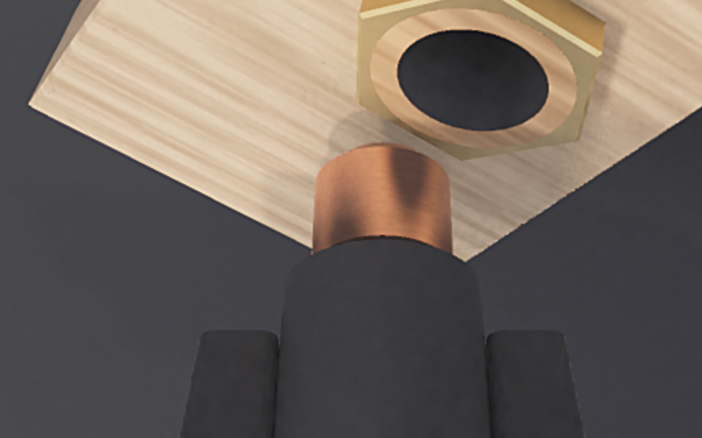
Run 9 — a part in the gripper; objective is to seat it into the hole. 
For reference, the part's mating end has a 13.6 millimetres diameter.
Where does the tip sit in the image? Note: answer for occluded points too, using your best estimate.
x=382, y=170
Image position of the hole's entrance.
x=472, y=82
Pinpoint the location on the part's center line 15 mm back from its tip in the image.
x=382, y=302
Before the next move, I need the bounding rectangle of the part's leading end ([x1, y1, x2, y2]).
[335, 142, 428, 196]
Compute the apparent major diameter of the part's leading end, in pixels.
93
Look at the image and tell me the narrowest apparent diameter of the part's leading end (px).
54
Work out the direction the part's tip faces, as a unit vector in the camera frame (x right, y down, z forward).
[0.00, -0.74, 0.67]
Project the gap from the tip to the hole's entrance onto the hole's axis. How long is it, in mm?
2.0 mm
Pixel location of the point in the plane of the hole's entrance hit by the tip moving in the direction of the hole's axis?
x=385, y=155
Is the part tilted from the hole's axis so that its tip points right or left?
left
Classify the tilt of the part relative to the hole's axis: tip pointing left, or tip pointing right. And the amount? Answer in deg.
11° left
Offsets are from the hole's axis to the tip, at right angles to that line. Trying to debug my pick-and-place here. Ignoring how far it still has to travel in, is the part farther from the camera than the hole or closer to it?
Farther
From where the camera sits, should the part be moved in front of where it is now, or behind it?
in front
